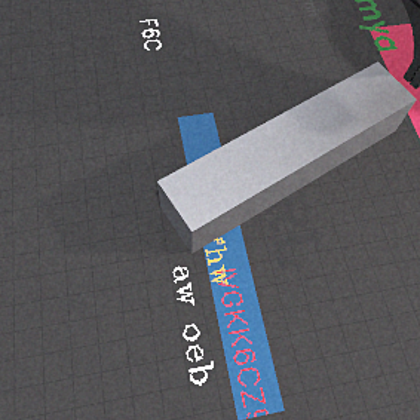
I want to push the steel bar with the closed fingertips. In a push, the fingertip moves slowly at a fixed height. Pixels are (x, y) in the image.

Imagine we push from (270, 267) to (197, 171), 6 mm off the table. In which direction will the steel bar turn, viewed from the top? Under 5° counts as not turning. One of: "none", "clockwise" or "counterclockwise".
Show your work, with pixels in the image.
In the image, it goes mostly up.
The center of mass is at (289, 153). Projected to the push's height, it's at (286, 161).
The push's line passes left of the center of mass.
Pushing up, left of the center of mass, turns it clockwise.
Answer: clockwise
